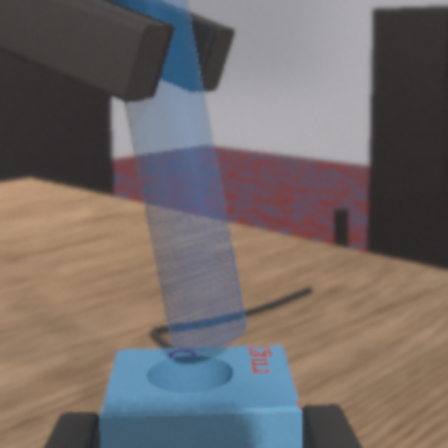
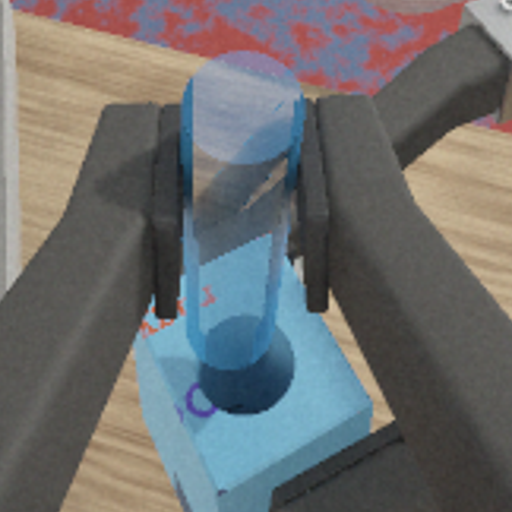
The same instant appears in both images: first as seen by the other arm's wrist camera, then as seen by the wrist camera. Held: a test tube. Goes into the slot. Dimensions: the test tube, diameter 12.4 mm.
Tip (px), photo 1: (209, 336)
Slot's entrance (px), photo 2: (245, 363)
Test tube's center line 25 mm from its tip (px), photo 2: (234, 250)
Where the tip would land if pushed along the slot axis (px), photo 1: (210, 370)
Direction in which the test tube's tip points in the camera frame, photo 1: [0.18, 0.98, 0.12]
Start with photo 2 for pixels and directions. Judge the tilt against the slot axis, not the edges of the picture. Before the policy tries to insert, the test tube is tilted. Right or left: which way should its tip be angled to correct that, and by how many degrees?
Right, 2 degrees
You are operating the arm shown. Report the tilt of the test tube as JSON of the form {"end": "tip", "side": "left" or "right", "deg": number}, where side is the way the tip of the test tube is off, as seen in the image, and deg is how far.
{"end": "tip", "side": "left", "deg": 2}
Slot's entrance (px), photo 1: (190, 373)
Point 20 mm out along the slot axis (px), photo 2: (243, 284)
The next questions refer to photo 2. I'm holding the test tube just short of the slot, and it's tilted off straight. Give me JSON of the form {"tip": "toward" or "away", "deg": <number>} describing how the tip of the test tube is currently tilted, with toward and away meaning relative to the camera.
{"tip": "away", "deg": 10}
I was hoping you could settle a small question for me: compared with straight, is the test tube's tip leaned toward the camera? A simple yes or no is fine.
No
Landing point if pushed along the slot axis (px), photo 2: (230, 345)
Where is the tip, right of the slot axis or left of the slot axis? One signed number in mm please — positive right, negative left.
-2.0
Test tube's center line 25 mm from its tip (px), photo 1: (180, 184)
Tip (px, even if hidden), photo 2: (229, 324)
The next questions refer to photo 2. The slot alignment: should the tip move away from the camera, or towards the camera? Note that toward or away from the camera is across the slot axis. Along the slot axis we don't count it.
Towards
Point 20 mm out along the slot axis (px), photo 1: (188, 252)
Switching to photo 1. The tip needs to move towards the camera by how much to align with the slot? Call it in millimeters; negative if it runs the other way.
0.6
